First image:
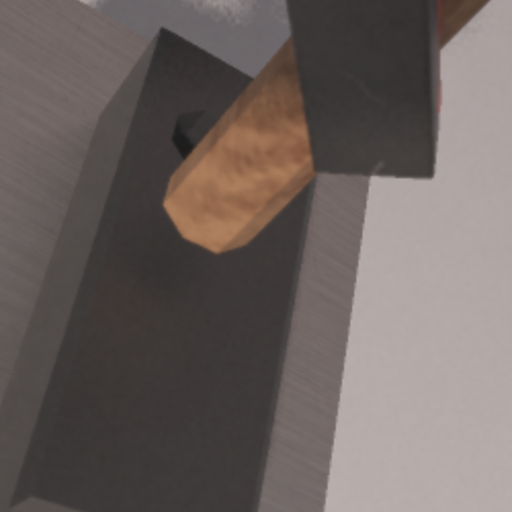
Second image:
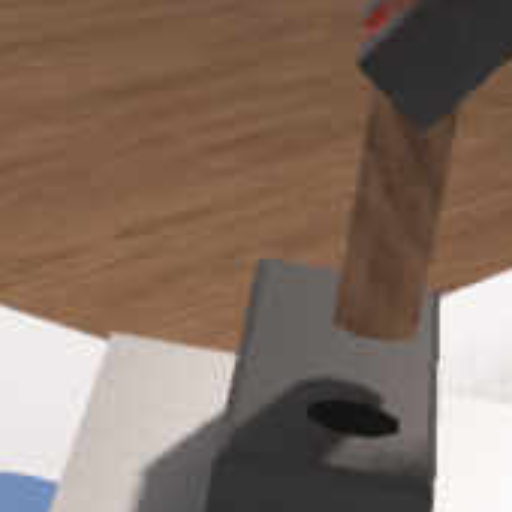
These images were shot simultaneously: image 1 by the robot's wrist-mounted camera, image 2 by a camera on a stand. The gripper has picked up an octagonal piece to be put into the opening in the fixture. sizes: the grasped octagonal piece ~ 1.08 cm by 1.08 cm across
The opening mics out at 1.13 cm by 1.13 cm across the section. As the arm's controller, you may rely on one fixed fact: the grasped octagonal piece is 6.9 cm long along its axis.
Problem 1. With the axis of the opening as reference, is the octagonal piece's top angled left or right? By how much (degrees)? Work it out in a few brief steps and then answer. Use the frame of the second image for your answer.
Leading end at [374, 324]
20 mm back along its center line: [402, 175]
If it were straight, that would be at [403, 175]
The difference has a component of 1.6 px left
At about 8.02 px/mm, that's 1.6 / 8.02 = 0.2 mm
Its top leans asin(0.2 / 20) = 1° that way, so its leading end points right
So: left, 1°
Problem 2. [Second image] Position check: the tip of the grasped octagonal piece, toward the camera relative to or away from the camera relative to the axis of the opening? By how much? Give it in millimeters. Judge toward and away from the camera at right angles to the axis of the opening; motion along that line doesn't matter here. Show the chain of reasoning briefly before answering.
The second image: leading end at [374, 324], opening at [353, 418]
The first image: leading end at [208, 211], opening at [214, 148]
Let g be the gap along the axis, d the offset away from the second image's camera, and s the offset to the right in the second image
s ≈ 0.4 mm
In the second image it looks 12.3 mm out along the axis: 0.93 g + 0.36 d = 12.3
In the first image it looks -6.4 mm out along the axis: 0.71 g - 0.67 d - 0.19 s = -6.4
Solving: g = 6.8 mm, d = 16.6 mm
So: away, 16.6 mm
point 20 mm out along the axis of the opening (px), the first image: [289, 59]
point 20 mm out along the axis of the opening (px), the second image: [383, 266]
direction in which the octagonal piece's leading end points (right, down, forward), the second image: [-0.16, 0.91, 0.38]
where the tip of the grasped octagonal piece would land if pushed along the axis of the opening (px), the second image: [365, 373]
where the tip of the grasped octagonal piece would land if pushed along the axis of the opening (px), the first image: [184, 238]
